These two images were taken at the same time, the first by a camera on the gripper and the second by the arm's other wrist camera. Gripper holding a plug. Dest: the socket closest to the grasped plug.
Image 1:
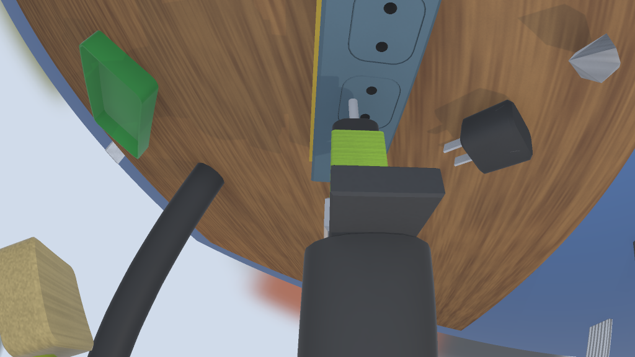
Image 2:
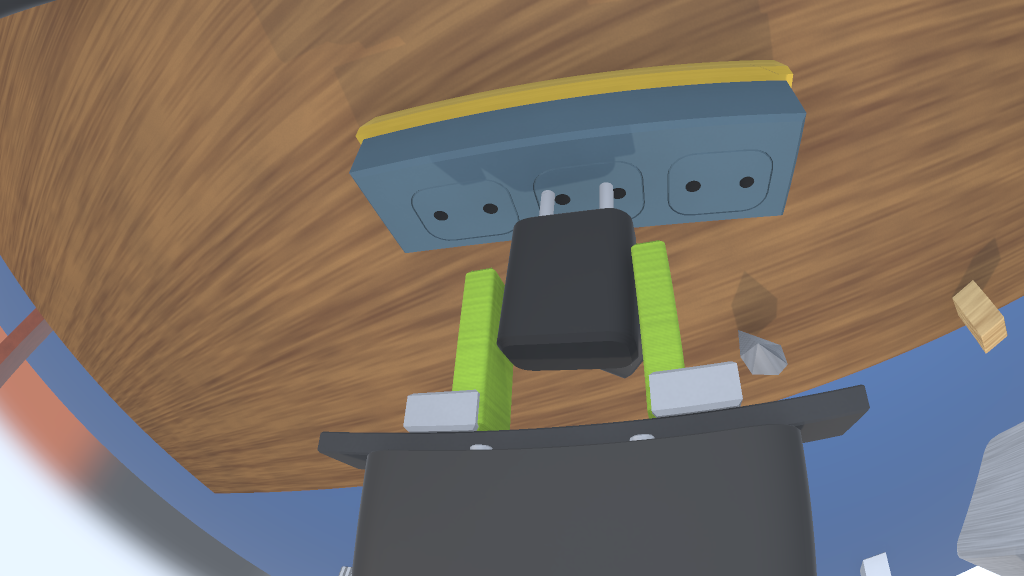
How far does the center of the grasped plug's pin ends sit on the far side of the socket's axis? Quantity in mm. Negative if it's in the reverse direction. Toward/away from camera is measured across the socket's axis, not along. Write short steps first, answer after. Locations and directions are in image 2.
Image 2: tip at [576, 189], socket at [590, 196]
Image 1: tip at [351, 113], socket at [368, 104]
Let g be the gap along the axis, d the offset away from image 2's camera, and s the offset to the right in image 2
s ≈ -4.2 mm
In image 2 it looks -2.3 mm out along the axis: 0.72 g + 0.7 d + 0.01 s = -2.3
In image 1 it looks -8.9 mm across the axis (right is positive): 0.93 d + 0.37 s = -8.9
Solving: g = 4.5 mm, d = -7.9 mm
Answer: -7.9
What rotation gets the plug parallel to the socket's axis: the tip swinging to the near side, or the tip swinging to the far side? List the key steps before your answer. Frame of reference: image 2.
Tip at [576, 189]
50 mm back along its center line: [569, 332]
If it were straight, that would be at [579, 329]
The difference has a component of 2.5 px to the far side
At about 1.81 px/mm, that's 2.5 / 1.81 = 1.4 mm
Its back end leans asin(1.4 / 50) = 2° that way, so its tip points to the near side
Answer: far side
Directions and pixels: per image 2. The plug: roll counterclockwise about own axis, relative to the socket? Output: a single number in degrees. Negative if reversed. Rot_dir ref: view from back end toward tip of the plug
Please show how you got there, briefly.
Across its tip, its midline runs from [542, 194] to [612, 185]
Matched to the socket, that would run from [541, 192] to [613, 187]
So it's rolled about 4° counterclockwise
Answer: 4
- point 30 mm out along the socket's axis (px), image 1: [372, 150]
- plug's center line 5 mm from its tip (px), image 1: [352, 121]
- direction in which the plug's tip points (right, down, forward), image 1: [0.02, -0.87, 0.49]
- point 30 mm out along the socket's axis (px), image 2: [593, 269]
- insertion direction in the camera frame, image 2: [0.07, -0.84, 0.54]
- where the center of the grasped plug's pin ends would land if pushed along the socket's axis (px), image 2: [576, 180]
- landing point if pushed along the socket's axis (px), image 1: [351, 107]
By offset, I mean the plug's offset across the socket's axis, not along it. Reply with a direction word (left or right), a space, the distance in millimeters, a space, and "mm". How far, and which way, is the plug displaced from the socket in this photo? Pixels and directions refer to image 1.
left 8.8 mm
